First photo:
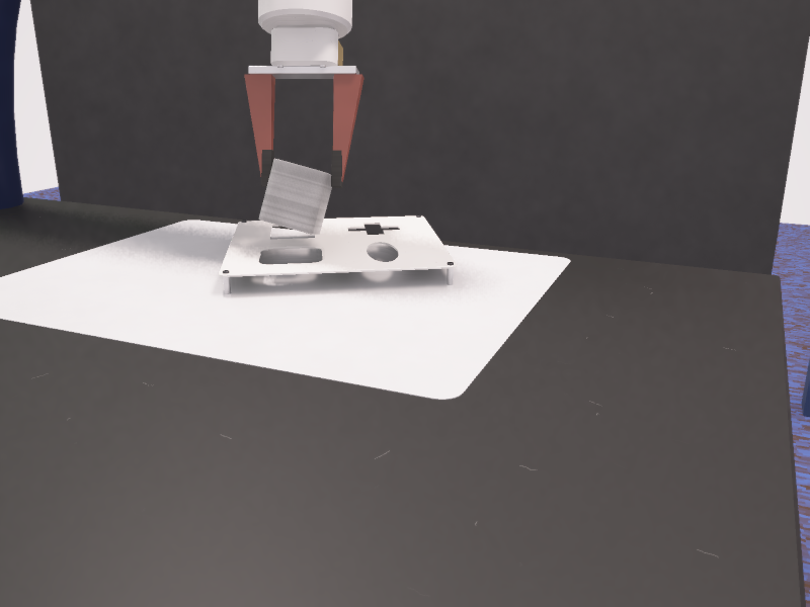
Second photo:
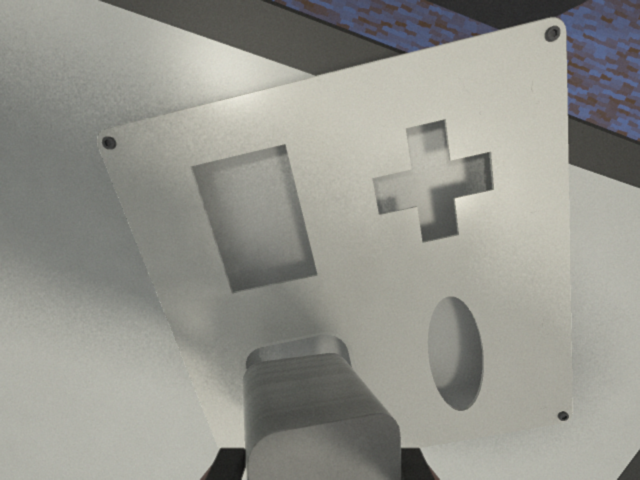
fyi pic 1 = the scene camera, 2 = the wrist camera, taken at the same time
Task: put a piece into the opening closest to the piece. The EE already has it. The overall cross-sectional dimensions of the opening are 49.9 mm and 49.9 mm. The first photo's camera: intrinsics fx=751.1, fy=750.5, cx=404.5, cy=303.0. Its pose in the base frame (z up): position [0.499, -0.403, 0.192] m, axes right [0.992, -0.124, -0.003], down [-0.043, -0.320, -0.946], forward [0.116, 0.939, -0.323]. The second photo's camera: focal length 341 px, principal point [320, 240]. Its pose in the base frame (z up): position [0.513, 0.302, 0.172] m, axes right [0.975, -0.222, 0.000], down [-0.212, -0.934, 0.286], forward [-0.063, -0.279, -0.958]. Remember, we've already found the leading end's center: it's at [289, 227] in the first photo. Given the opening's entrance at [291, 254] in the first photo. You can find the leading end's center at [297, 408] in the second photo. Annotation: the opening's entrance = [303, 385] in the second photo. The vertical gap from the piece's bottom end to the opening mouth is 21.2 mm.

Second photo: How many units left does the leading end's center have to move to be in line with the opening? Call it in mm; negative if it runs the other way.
-1.9
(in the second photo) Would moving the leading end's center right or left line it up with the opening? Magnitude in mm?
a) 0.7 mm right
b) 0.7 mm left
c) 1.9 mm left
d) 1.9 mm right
d
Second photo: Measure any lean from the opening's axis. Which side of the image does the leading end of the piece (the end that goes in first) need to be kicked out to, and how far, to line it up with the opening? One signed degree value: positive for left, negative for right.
-13°
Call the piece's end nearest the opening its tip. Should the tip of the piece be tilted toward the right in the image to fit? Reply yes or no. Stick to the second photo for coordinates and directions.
yes
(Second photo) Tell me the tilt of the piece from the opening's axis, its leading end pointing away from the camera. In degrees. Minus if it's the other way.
15
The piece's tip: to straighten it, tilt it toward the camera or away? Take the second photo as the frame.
Toward, by 15°.
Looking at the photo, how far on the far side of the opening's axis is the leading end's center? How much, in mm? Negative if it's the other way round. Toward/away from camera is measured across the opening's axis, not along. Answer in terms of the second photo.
-6.1
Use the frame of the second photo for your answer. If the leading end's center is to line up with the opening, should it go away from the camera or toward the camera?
away
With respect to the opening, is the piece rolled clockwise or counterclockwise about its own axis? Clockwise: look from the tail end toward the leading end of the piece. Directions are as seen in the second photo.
clockwise
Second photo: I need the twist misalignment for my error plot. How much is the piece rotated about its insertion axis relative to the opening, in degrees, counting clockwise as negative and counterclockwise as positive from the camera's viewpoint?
-13°
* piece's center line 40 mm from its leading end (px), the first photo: [302, 178]
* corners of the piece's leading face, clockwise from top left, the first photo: [256, 219], [270, 220], [321, 234], [311, 234]
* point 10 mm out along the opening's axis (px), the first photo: [290, 242]
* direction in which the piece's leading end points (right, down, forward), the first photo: [-0.27, 0.96, 0.10]
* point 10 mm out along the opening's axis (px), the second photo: [302, 401]
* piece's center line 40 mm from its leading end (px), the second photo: [321, 476]
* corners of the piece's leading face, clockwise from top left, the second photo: [241, 363], [346, 350], [349, 449], [245, 470]
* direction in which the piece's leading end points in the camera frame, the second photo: [-0.25, -0.04, 0.97]
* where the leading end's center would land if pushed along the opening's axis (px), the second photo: [300, 375]
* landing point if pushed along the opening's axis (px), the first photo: [291, 252]
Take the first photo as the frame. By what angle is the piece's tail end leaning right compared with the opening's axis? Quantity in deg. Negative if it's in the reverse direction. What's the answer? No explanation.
17
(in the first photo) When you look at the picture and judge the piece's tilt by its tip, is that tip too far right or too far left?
The tip is too far left.
